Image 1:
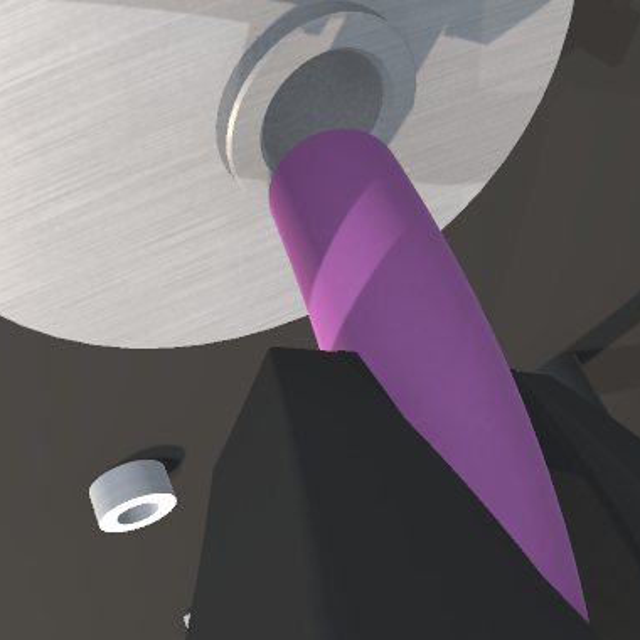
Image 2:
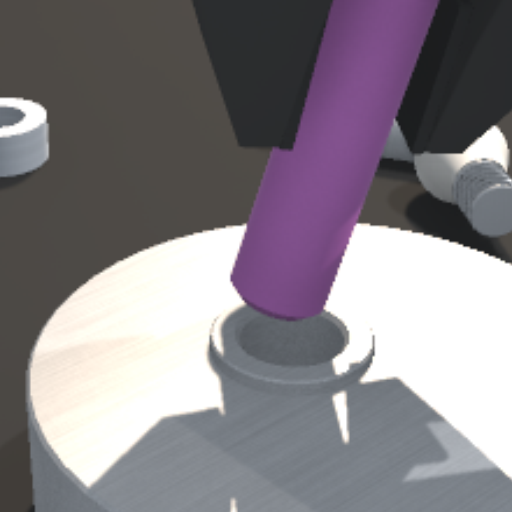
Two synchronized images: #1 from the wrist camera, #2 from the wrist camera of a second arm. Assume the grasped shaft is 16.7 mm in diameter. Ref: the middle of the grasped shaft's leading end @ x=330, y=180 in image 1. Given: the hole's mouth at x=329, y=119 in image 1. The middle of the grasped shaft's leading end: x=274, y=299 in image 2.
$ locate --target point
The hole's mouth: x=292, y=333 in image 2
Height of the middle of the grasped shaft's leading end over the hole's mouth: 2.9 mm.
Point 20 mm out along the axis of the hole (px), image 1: x=436, y=247
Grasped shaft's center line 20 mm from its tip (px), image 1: x=390, y=307
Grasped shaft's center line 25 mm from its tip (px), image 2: x=320, y=168
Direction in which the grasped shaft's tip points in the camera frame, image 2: [-0.27, 0.88, 0.40]
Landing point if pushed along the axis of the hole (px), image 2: x=273, y=314
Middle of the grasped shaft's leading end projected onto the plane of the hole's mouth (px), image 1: x=317, y=165
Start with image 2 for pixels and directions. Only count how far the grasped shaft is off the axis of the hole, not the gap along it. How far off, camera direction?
5.8 mm too far from the camera.
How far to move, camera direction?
5.8 mm toward the camera.
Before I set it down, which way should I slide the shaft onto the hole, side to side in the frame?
Right
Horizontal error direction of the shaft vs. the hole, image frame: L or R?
L
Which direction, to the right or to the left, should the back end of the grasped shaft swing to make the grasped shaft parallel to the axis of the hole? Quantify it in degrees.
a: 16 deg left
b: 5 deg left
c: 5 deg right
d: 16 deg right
a
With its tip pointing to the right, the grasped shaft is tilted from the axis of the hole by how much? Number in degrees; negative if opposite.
-16
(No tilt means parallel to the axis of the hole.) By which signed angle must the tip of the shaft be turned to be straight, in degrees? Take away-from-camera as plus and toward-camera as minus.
+4°
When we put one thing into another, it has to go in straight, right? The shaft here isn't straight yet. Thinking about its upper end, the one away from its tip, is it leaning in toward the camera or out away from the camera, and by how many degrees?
Out away from the camera, 4 degrees.
